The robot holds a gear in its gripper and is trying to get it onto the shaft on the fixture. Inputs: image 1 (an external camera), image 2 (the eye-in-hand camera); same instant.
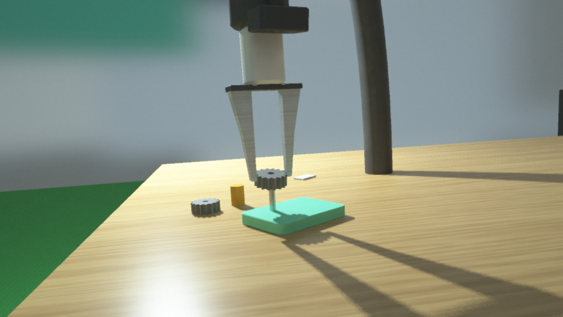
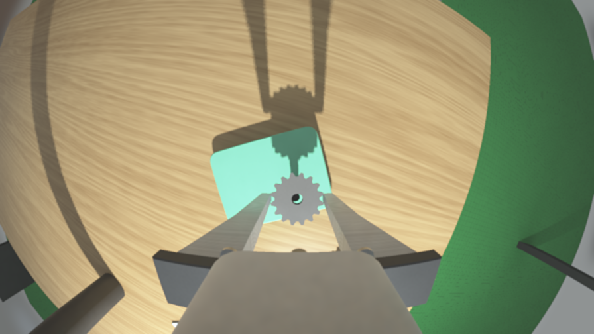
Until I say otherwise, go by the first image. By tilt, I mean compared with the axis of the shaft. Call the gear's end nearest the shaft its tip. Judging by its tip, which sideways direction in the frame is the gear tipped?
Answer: Left
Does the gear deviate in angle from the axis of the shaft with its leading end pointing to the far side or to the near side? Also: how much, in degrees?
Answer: 9° to the far side
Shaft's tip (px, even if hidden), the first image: [271, 187]
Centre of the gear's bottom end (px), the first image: [270, 184]
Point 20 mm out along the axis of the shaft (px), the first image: [270, 170]
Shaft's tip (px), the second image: [295, 197]
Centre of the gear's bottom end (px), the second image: [297, 197]
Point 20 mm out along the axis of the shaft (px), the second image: [295, 204]
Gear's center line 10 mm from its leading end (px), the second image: [297, 198]
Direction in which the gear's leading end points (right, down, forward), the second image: [0.00, 0.07, 1.00]
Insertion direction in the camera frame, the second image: [0.00, -0.11, 0.99]
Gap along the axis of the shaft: 3.5 mm
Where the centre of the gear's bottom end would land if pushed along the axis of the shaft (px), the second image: [297, 196]
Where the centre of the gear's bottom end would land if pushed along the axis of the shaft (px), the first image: [270, 187]
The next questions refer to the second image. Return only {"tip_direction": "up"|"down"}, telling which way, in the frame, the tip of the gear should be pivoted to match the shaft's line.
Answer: {"tip_direction": "up"}
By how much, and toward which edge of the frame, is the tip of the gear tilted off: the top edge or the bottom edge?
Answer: 10° toward the bottom edge
